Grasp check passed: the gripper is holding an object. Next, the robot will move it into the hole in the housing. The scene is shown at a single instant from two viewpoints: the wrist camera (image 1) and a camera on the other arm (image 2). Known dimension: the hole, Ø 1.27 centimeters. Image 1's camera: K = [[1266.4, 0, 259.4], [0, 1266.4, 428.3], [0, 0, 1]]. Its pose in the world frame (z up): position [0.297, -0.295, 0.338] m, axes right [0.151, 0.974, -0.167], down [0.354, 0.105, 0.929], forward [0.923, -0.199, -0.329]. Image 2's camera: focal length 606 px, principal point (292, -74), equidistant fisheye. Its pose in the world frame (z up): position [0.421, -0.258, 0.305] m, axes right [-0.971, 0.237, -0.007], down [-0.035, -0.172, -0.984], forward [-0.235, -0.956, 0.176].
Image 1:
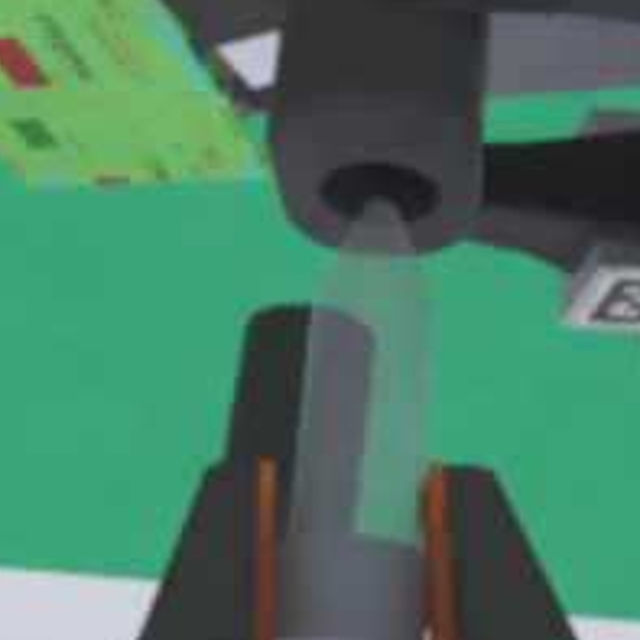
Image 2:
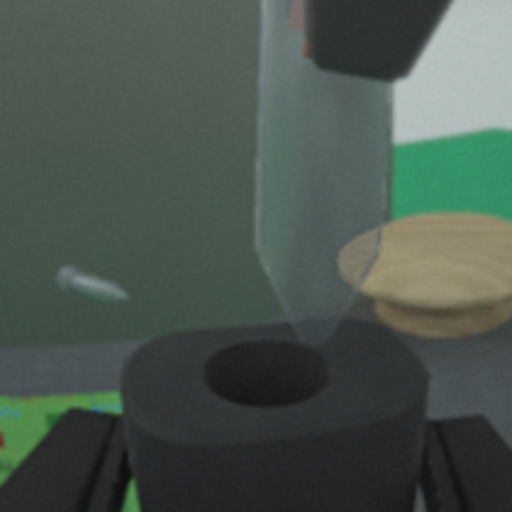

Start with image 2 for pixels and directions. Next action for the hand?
Tilt the object's rear end 2 degrees left, pivoting on its tip. Shift the object 4.6 mm left. Then slide it straight in.

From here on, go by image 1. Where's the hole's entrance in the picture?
(379, 194)

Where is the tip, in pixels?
(381, 208)

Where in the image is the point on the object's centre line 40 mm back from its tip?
(348, 603)

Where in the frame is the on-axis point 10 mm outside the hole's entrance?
(370, 282)

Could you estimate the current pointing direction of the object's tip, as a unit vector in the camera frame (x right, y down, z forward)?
[0.11, -0.93, 0.36]

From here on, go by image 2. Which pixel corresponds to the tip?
(313, 337)

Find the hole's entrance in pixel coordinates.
(266, 371)

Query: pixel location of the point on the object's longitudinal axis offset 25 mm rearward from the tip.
(324, 92)

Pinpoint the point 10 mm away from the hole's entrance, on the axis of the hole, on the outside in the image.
(264, 287)

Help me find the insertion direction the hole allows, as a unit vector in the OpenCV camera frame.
[0.01, 0.99, -0.13]

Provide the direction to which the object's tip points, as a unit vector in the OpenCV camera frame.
[-0.03, 0.99, -0.12]

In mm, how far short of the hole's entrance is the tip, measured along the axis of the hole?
4.1 mm

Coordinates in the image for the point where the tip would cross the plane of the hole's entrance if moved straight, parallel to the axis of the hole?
(313, 370)

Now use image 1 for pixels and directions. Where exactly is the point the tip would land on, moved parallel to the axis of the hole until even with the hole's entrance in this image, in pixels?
(385, 172)
